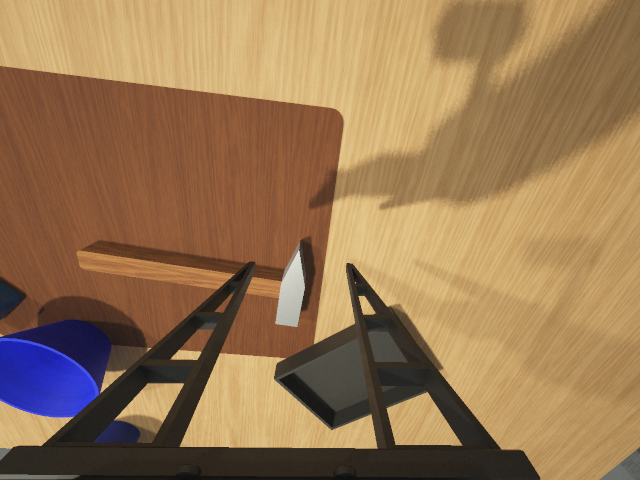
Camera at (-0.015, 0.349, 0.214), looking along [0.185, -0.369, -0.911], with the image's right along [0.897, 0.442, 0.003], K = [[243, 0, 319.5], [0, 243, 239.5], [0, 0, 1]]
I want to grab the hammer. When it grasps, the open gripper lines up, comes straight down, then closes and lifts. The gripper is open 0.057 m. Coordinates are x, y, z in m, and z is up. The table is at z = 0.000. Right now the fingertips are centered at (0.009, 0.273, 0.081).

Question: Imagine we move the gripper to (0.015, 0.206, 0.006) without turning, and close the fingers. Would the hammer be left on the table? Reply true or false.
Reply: true
